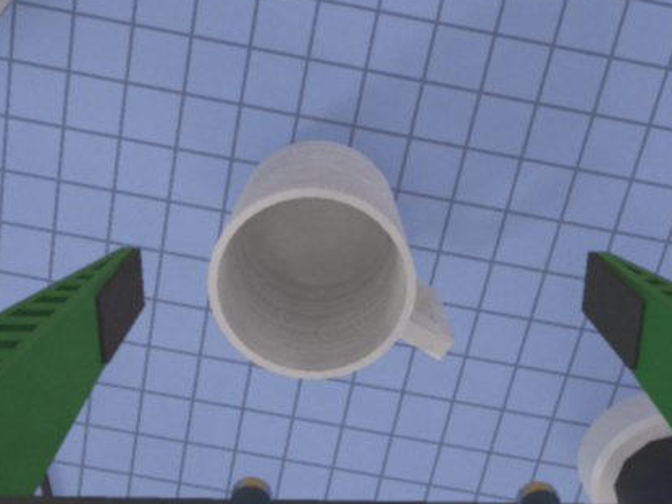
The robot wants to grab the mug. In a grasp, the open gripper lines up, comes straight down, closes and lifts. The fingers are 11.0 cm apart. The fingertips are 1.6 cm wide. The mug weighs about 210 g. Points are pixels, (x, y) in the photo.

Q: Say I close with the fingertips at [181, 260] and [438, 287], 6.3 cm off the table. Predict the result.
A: It's held firmly, and lifts cleanly.
